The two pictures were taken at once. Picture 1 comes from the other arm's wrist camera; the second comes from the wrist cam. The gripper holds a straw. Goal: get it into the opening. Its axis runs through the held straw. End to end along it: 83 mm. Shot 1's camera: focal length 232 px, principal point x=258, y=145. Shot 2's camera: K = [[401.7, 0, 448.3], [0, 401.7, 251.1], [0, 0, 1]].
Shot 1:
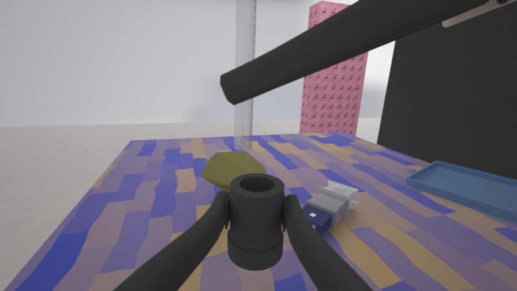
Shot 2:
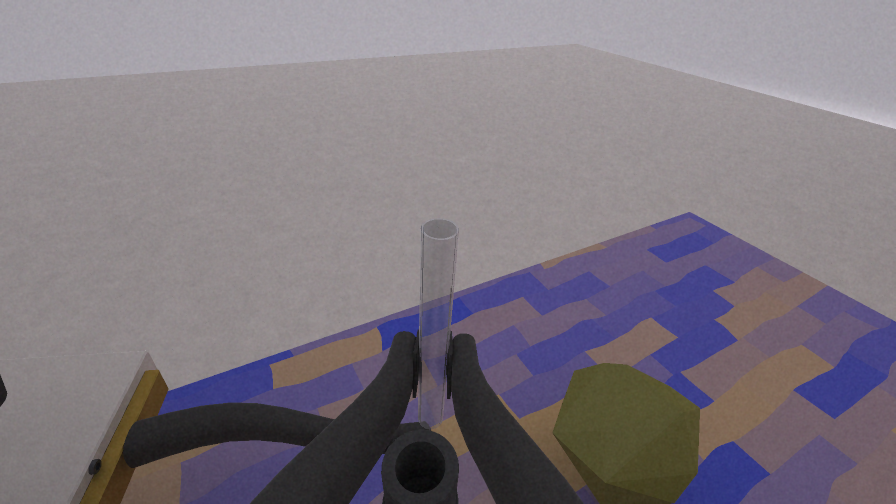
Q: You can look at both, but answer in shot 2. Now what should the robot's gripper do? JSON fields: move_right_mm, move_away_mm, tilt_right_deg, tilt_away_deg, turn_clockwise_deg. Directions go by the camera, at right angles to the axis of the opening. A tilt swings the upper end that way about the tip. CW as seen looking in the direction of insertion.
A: {"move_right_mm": -3.6, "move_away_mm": -8.8, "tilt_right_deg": -1, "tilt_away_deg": 0, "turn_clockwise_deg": 0}
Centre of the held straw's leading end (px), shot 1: x=243, y=147
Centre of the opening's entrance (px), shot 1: x=257, y=183
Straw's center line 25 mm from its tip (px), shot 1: x=244, y=100
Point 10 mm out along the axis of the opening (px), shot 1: x=257, y=166
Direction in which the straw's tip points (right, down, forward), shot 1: [-0.04, 0.96, 0.27]
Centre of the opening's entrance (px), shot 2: x=420, y=466
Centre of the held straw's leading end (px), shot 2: x=430, y=417
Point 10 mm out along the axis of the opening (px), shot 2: x=420, y=452
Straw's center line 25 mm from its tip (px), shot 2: x=432, y=375
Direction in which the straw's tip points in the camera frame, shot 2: [-0.05, 0.79, 0.61]
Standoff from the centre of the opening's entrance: 18.2 mm
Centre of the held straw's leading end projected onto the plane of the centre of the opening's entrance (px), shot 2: x=429, y=442
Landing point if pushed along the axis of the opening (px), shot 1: x=242, y=179
